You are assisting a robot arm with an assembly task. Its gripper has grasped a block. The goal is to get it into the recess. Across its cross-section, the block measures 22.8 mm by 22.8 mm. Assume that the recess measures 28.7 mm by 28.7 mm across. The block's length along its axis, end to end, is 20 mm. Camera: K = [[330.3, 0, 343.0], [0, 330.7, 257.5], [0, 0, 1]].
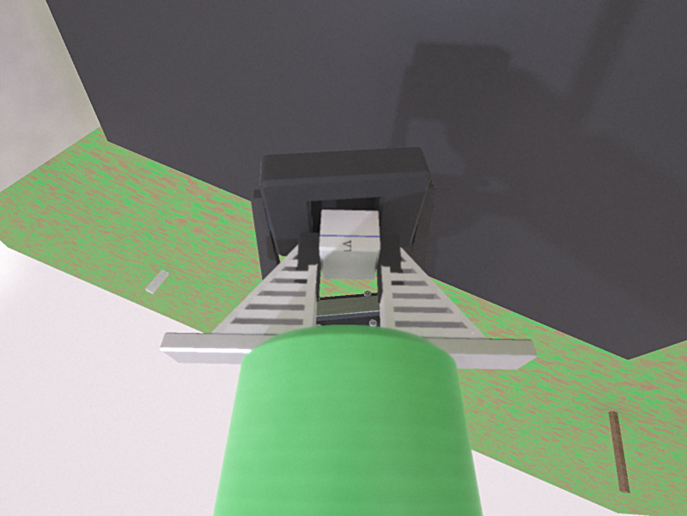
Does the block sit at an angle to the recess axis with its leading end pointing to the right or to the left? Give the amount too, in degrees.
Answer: right, 6°
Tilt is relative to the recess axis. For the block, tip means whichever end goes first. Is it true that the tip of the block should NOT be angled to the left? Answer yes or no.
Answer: no
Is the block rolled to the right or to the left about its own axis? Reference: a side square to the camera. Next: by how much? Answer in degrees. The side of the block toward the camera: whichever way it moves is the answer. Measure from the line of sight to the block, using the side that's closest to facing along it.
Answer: right, 1°
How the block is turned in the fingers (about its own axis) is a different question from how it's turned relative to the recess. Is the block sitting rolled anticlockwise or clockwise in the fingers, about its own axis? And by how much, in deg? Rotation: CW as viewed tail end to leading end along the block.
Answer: 0°
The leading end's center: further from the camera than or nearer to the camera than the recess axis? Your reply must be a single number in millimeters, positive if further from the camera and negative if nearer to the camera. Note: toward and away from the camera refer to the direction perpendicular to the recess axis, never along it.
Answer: 0.2
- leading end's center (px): (349, 226)
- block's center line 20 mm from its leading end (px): (348, 265)
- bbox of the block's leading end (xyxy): [324, 209, 375, 241]
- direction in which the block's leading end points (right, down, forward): [0.01, -0.83, 0.56]
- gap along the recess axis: 1.4 mm
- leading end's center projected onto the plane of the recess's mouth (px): (348, 224)
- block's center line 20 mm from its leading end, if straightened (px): (354, 265)
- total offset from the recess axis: 1.6 mm
